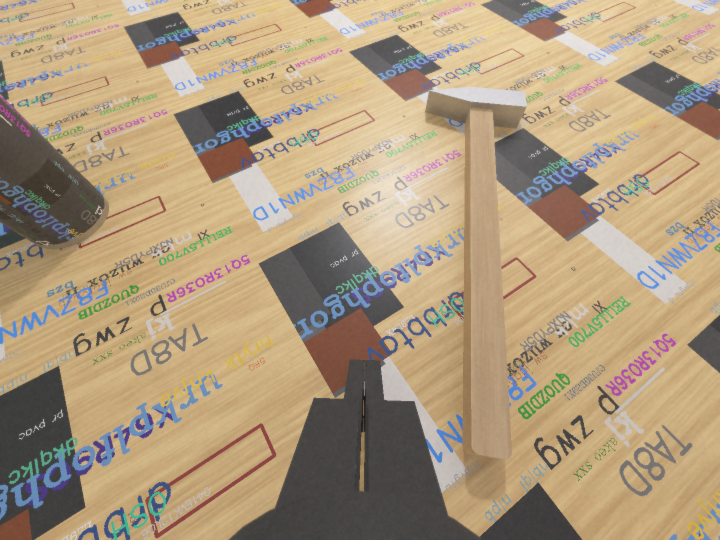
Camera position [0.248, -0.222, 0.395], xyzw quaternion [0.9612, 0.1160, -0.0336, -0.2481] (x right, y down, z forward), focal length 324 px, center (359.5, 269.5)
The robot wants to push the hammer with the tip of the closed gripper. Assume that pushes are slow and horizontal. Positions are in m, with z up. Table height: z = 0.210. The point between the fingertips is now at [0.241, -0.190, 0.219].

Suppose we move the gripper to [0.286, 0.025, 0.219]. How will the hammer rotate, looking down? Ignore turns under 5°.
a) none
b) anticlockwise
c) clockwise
b

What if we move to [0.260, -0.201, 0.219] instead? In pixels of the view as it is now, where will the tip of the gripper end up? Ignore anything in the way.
[395, 408]

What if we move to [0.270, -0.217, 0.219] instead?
[409, 450]
